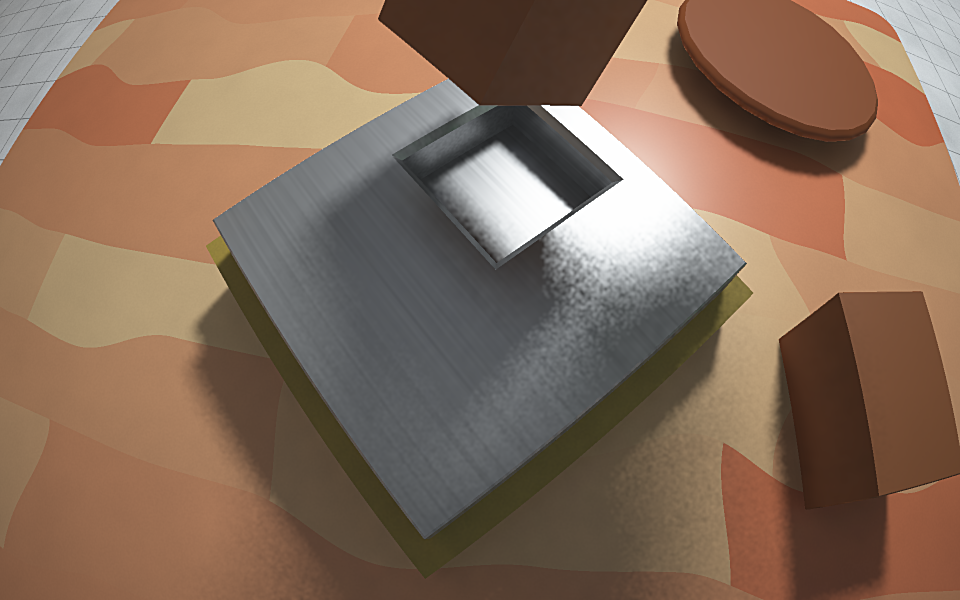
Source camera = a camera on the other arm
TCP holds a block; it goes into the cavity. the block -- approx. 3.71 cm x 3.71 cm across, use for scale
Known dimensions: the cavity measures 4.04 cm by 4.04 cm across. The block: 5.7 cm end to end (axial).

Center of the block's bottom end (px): [482, 62]
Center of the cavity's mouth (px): [507, 165]
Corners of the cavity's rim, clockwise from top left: [401, 155], [515, 91], [613, 178], [496, 259]
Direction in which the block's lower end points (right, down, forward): [-0.42, 0.65, 0.64]
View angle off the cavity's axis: 38 deg
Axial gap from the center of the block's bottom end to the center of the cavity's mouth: 28.7 mm
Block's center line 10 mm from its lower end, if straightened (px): [483, 28]
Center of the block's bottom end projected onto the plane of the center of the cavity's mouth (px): [480, 141]
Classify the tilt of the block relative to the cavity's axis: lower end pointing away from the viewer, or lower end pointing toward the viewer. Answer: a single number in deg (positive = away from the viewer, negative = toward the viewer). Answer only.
-22
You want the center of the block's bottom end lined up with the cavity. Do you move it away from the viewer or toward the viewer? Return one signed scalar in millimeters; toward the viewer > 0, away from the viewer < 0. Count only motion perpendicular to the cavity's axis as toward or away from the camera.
8.0
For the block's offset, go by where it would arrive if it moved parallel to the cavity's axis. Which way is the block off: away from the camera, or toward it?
away
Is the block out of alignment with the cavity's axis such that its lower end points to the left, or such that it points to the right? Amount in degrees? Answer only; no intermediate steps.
Left, 23 deg
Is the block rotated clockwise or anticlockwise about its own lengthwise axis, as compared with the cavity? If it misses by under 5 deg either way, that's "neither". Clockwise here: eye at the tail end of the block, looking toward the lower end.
neither
